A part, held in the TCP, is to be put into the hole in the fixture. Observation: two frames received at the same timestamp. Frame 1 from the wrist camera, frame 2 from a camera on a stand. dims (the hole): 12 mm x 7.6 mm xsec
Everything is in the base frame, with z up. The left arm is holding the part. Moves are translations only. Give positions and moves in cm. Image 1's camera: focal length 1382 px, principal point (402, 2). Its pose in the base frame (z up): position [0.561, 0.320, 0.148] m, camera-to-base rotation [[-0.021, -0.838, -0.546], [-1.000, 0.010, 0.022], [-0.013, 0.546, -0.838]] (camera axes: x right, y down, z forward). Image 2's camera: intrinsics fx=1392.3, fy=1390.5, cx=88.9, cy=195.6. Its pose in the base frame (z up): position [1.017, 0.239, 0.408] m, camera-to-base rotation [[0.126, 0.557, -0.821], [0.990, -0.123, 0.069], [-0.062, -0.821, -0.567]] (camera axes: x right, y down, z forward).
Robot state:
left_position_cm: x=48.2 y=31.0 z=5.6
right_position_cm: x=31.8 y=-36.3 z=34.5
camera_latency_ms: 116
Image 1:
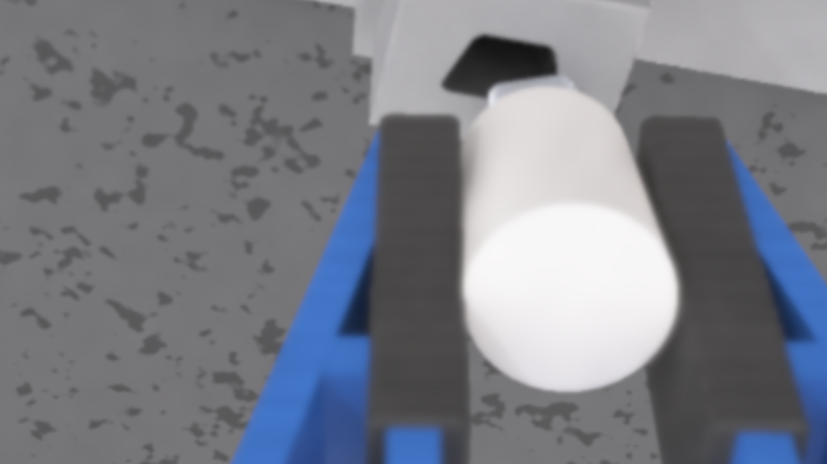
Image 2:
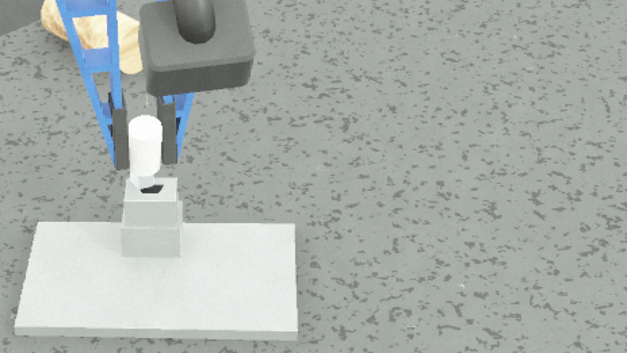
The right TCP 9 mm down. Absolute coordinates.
x=31.8 y=-36.3 z=33.6

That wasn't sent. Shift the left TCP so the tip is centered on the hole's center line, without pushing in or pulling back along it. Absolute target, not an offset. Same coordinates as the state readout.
x=48.6 y=31.3 z=5.6
